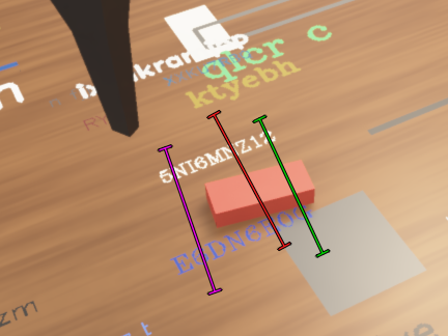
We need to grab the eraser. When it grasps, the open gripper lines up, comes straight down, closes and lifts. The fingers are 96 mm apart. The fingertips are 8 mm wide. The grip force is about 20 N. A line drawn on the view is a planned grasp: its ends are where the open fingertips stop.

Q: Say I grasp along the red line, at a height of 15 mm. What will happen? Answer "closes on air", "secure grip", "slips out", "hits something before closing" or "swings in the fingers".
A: closes on air
